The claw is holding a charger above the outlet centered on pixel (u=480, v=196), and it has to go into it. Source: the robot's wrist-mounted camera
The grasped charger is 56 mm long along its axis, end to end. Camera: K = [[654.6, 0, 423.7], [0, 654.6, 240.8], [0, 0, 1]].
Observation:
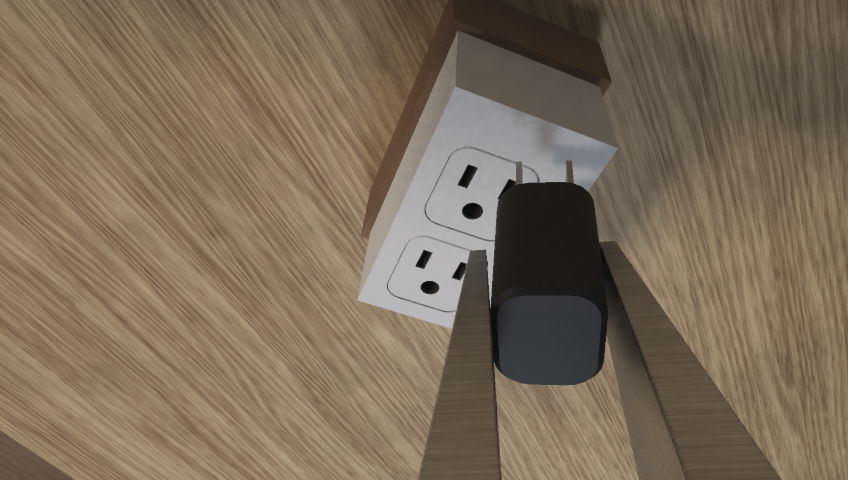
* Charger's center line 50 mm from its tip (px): (547, 322)
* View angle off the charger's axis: 35°
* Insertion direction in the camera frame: [0.06, -0.65, 0.75]
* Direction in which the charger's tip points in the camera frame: [0.12, -0.63, 0.76]
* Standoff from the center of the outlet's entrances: 10.6 mm
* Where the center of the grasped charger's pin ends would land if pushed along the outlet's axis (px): (540, 164)
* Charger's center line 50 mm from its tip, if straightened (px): (562, 327)

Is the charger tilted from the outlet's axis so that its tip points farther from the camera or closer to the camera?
Farther

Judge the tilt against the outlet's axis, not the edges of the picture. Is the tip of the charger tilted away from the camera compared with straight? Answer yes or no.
yes

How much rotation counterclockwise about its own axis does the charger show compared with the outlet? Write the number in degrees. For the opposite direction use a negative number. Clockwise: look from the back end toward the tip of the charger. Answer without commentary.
27

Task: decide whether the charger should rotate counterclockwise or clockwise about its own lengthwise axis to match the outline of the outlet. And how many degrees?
Clockwise, 27°

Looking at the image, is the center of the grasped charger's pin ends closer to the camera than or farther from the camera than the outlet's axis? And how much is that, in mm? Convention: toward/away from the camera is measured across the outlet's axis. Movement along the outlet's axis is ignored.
Closer, 9.7 mm

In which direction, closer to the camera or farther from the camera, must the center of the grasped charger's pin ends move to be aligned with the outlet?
Farther
